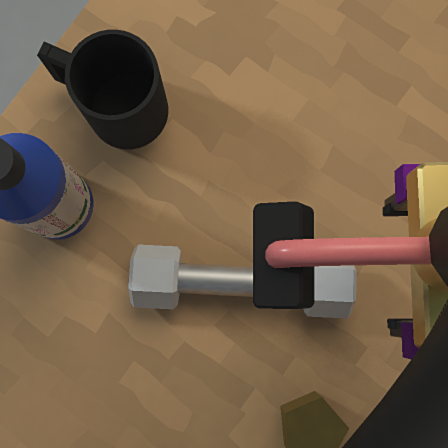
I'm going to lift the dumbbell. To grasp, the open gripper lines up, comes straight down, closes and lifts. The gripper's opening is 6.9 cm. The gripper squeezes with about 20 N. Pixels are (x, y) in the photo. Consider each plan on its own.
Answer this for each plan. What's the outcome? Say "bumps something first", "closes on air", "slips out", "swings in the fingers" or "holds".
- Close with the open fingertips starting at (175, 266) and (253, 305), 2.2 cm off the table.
bumps something first
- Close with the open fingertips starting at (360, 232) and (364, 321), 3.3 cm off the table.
slips out
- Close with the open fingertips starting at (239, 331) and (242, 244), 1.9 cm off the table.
holds
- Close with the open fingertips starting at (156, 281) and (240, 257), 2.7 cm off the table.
bumps something first
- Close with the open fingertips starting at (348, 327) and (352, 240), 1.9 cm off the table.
swings in the fingers
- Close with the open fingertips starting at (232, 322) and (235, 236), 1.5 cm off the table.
holds
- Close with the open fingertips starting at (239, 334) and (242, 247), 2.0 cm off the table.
holds
